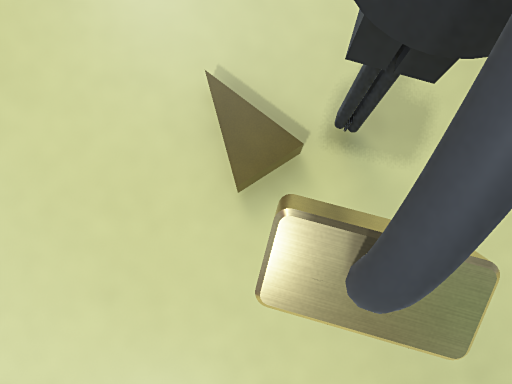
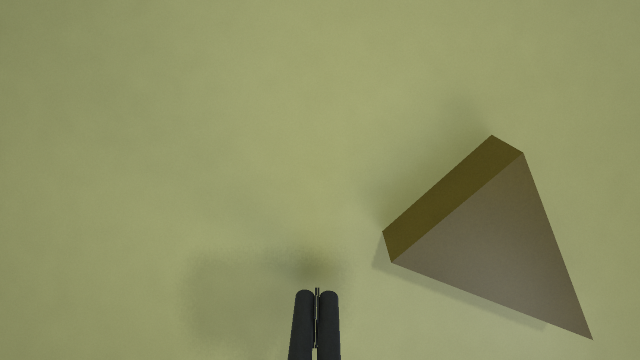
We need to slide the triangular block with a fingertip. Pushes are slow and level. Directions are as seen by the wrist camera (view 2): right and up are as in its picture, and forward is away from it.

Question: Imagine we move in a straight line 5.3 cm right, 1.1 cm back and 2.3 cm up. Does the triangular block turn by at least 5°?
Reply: Yes.

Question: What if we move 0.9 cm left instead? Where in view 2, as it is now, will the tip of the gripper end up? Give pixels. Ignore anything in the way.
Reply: (291, 302)

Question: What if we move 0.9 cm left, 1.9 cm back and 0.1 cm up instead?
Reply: (287, 322)

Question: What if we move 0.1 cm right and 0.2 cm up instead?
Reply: (318, 297)
